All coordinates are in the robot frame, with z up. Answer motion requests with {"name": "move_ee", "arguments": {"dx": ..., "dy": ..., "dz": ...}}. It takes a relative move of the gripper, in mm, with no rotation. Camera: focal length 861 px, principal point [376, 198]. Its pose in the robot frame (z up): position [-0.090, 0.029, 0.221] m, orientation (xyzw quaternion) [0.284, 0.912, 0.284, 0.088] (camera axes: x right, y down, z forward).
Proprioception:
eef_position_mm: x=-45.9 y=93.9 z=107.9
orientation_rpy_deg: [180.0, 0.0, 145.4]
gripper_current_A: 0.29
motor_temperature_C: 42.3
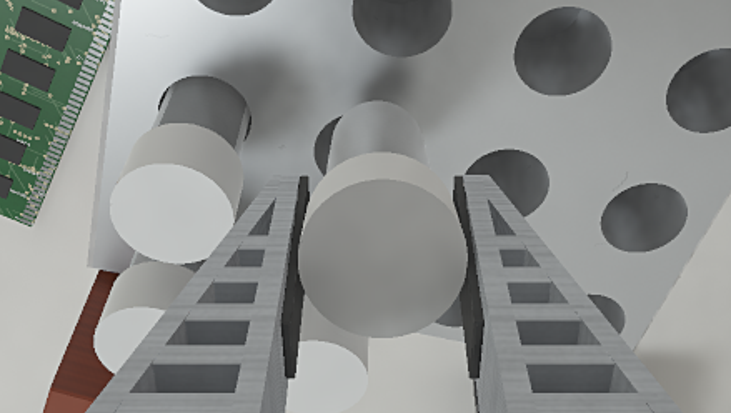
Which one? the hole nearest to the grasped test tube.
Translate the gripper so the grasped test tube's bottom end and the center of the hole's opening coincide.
{"name": "move_ee", "arguments": {"dx": 9.0, "dy": 5.8, "dz": -12.9}}
